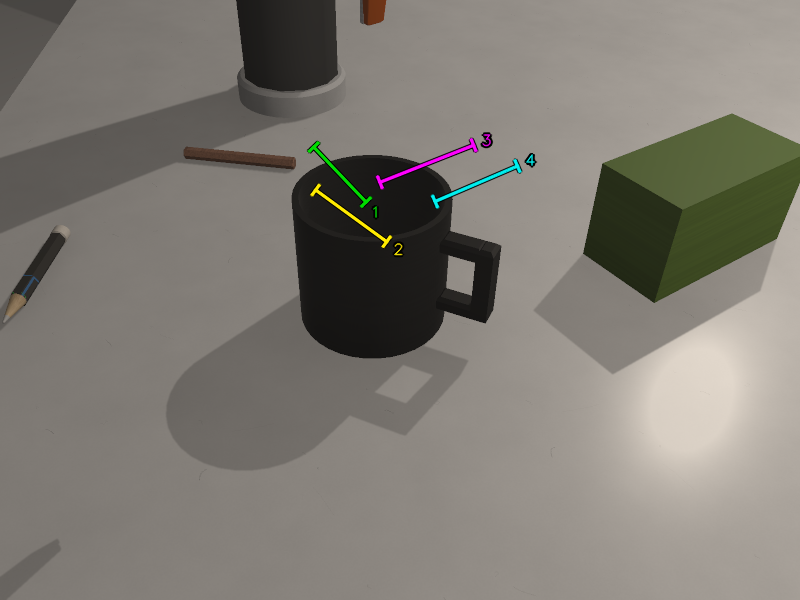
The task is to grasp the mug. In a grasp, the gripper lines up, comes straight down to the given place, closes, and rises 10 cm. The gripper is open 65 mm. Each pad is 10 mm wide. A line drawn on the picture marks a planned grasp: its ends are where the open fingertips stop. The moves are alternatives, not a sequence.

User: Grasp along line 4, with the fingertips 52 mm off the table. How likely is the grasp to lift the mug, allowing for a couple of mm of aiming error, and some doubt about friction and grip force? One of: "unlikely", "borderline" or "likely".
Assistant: unlikely

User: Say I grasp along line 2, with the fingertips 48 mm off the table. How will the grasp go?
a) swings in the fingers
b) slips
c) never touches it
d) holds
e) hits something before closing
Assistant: d

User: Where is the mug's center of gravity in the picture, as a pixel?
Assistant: (382, 267)

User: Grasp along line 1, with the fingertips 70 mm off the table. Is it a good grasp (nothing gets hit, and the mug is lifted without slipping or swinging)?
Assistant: Yes
